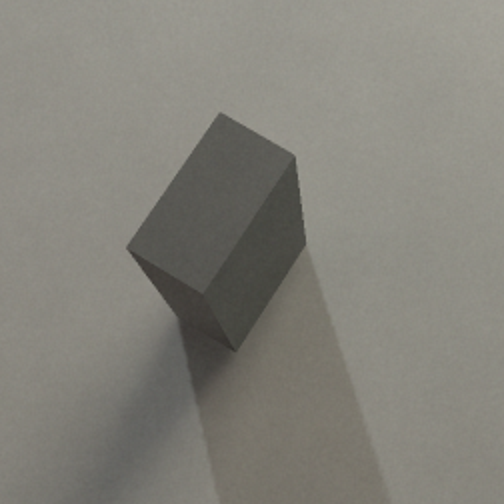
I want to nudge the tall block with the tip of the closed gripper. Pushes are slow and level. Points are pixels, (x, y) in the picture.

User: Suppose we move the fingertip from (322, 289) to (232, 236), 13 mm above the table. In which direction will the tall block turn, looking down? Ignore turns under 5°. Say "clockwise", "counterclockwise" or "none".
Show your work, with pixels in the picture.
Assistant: In the picture, it goes mostly left.
The center of mass is at (228, 245). Projected to the push's height, it's at (239, 273).
The push's line passes above the center of mass.
Pushing left, above the center of mass, turns it counterclockwise.
Answer: counterclockwise
